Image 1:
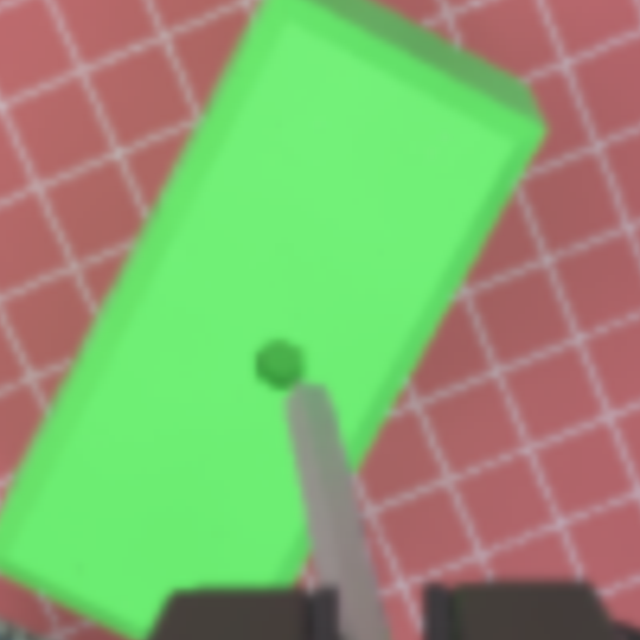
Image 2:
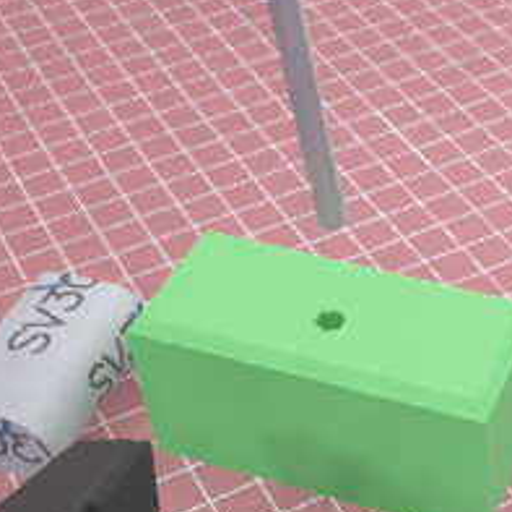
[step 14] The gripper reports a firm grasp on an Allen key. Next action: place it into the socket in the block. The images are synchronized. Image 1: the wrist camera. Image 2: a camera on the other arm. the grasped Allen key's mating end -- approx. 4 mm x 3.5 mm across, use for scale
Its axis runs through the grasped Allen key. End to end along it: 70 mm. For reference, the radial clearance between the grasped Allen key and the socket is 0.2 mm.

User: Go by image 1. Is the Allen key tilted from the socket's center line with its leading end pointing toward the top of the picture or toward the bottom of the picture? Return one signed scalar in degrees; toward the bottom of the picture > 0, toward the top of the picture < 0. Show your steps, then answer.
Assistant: Leading end at (308, 403)
30 mm back along its center line: (343, 564)
If it were straight, that would be at (302, 526)
The difference has a component of 39.3 px toward the bottom of the picture
At about 14.82 px/mm, that's 39.3 / 14.82 = 2.7 mm
Its tail end leans asin(2.7 / 30) = 5° that way, so its leading end points toward the top of the picture
Answer: -5

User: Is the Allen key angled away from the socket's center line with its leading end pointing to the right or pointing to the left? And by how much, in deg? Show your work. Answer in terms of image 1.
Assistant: Leading end at (308, 403)
30 mm back along its center line: (343, 564)
If it were straight, that would be at (302, 526)
The difference has a component of 41.4 px to the right
At about 15.61 px/mm, that's 41.4 / 15.61 = 2.7 mm
Its tail end leans asin(2.7 / 30) = 5° that way, so its leading end points to the left
Answer: left, 5°

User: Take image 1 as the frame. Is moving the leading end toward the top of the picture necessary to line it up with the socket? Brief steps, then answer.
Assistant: Leading end at (308, 403), socket at (280, 365)
Gap along the axis ≈ 19.2 mm
Pushed straight in, it lands at (311, 341)
Its miss has a component of 23.4 px toward the top of the picture
Scale that way ≈ 11.87 px/mm
Offset = 23.4 / 11.87 = 2.0 mm
Answer: no

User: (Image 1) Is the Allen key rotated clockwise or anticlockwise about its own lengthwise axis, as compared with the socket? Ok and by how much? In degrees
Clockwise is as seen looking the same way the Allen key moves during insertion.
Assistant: Can't tell exactly from this view: probably between 6° clockwise and 25° anticlockwise. A closer look or another angle would help.
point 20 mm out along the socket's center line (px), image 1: (274, 431)
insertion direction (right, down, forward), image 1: [0.01, -0.30, 0.95]
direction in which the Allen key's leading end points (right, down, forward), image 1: [-0.08, -0.38, 0.92]
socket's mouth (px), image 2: (330, 319)
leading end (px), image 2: (333, 221)
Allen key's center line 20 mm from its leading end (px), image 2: (305, 96)
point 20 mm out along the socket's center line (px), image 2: (316, 206)
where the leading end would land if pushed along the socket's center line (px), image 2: (345, 330)
